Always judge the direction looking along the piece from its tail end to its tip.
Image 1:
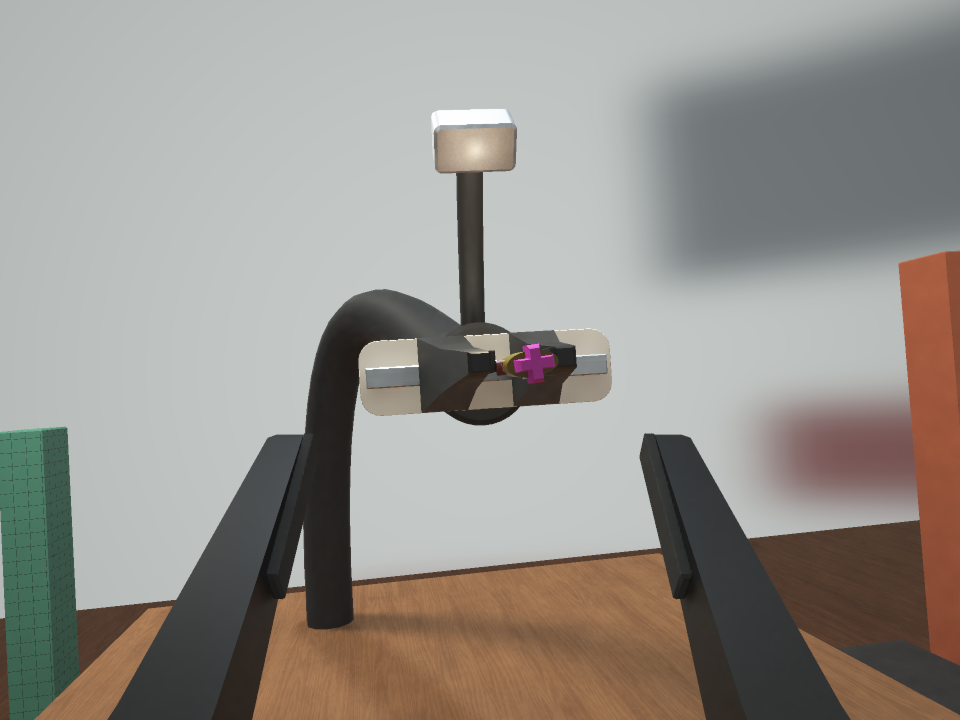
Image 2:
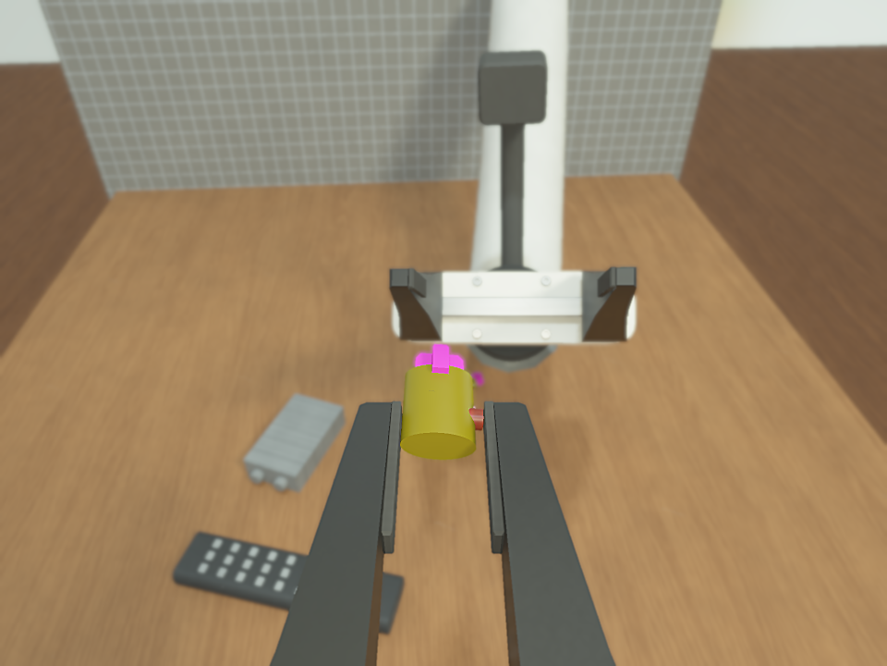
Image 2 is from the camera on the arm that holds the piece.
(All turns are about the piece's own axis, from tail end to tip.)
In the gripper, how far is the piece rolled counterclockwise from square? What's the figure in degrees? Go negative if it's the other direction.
-5
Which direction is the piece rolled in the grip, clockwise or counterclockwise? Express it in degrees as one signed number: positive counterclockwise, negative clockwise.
-5
